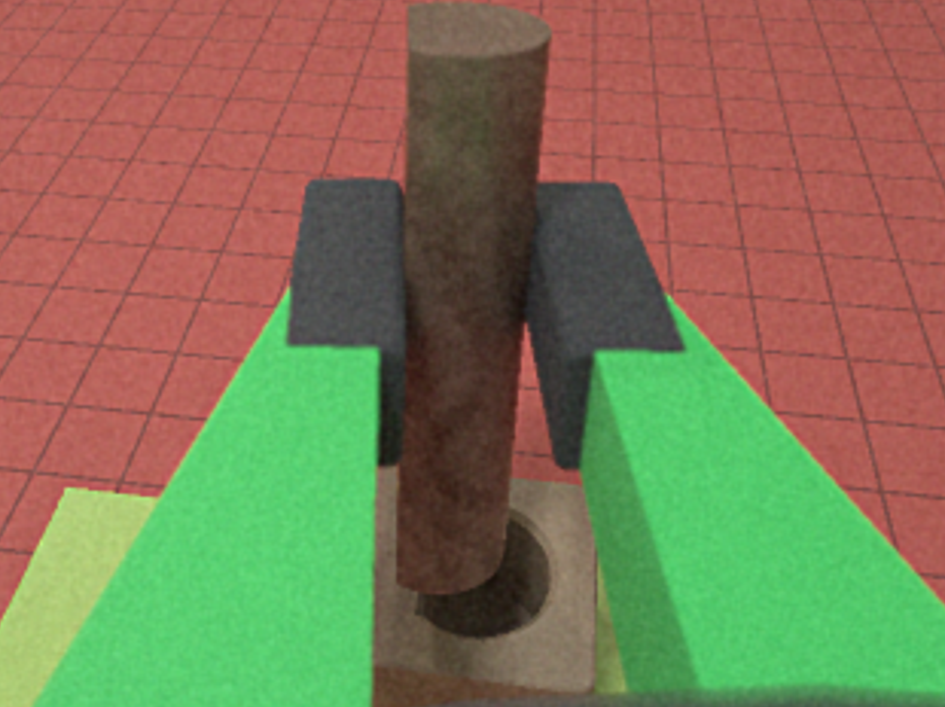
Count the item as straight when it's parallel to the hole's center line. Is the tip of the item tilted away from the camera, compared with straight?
No
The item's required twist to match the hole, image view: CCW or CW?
CW
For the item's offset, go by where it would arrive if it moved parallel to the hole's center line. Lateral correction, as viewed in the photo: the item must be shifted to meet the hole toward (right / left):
Right
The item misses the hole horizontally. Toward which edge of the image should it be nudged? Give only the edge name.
right
